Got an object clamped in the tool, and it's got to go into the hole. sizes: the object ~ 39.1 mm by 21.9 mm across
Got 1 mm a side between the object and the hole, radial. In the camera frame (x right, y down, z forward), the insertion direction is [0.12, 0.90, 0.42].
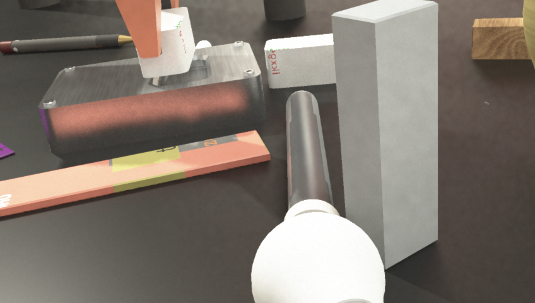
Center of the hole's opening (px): [182, 69]
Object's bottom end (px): [170, 61]
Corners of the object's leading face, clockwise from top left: [154, 51], [196, 46], [188, 72], [141, 78]
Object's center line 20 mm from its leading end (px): [161, 22]
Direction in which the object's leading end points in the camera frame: [0.14, 0.88, 0.46]
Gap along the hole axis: 4.2 mm
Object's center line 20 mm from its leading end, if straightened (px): [162, 21]
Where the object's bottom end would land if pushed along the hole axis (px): [172, 69]
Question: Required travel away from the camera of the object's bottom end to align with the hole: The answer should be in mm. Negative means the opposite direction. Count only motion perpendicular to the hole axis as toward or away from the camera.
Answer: -1.8
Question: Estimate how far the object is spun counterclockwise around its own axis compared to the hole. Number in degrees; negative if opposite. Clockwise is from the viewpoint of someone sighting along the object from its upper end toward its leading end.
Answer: -7
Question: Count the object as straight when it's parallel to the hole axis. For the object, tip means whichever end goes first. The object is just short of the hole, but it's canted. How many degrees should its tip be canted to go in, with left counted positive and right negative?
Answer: +2°
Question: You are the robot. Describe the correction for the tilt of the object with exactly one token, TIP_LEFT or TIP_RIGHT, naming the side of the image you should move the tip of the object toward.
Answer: TIP_LEFT
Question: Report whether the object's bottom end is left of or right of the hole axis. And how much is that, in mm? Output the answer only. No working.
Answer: Left, 4.9 mm
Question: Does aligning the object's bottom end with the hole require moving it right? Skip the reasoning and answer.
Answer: Yes
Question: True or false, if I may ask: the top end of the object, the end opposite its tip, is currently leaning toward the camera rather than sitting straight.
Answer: True
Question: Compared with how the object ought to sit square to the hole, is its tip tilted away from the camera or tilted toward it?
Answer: Away from the camera
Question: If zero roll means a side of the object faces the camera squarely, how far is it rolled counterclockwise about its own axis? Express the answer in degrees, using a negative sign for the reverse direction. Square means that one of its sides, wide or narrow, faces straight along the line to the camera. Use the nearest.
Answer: -12
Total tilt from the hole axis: 3°
